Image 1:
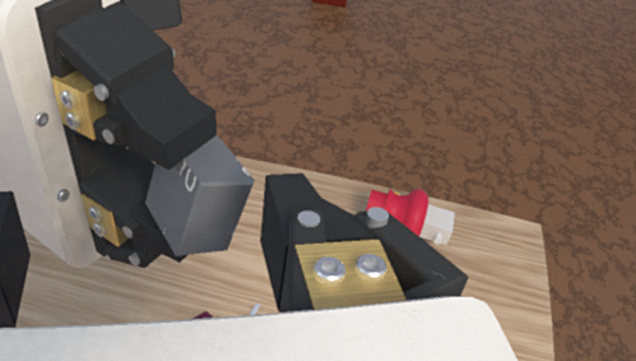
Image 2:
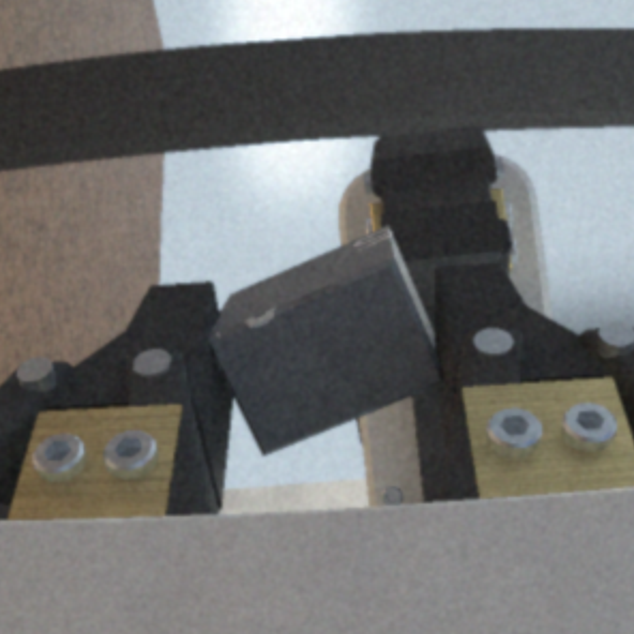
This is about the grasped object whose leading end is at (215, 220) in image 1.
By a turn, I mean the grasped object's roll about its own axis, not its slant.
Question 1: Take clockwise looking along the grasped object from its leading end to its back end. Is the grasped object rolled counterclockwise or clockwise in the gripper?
Clockwise
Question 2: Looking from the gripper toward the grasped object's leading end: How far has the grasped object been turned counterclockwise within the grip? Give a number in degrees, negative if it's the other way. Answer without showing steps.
+19.9
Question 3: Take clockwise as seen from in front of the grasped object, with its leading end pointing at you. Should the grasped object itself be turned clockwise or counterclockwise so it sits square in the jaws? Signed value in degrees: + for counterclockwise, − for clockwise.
+19.9
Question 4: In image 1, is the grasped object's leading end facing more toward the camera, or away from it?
Toward
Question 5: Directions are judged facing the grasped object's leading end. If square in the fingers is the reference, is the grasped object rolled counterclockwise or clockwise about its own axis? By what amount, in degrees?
19.9° clockwise
